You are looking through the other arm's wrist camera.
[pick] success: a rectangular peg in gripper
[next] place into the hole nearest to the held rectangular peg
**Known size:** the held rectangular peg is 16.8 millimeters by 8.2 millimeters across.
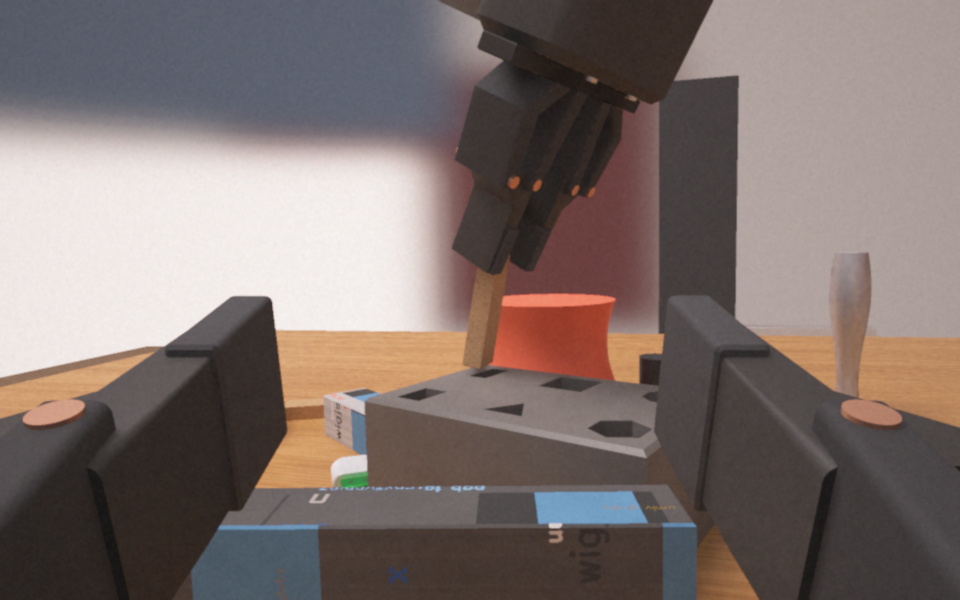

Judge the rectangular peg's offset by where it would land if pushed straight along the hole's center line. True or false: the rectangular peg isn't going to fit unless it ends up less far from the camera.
True
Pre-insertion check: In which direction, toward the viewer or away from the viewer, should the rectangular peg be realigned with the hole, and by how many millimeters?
Toward the viewer, 4.0 mm
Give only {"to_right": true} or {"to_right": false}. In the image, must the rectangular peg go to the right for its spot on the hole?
{"to_right": true}
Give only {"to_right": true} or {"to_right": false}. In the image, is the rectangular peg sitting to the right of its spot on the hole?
{"to_right": false}
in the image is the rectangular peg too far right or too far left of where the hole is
too far left
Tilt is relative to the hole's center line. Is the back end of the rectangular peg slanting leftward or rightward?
It slants rightward.
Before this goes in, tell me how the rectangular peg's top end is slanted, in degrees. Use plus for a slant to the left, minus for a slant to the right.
-10°
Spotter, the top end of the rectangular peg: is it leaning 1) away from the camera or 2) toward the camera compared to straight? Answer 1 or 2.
2
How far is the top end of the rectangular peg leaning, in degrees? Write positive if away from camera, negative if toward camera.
-2°
